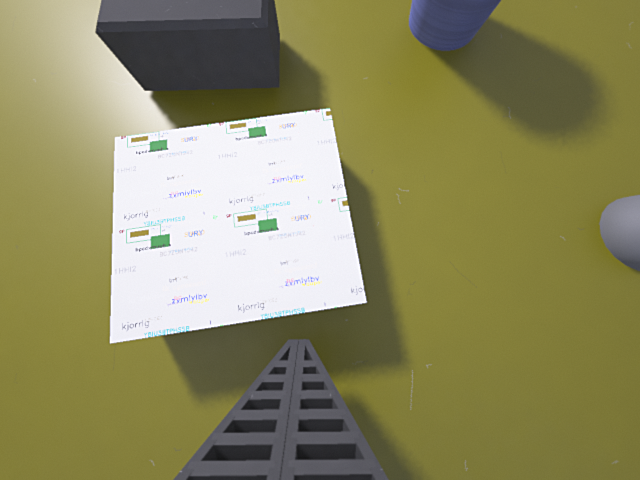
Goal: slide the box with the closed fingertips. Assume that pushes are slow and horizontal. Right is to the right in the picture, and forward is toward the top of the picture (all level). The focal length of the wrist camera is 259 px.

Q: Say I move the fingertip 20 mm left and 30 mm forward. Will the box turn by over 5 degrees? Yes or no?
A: No

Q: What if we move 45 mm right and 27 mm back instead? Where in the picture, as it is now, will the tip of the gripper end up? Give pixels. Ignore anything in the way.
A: [405, 415]

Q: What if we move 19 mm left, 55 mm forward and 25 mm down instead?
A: [271, 238]

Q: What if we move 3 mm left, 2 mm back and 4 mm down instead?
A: [293, 350]
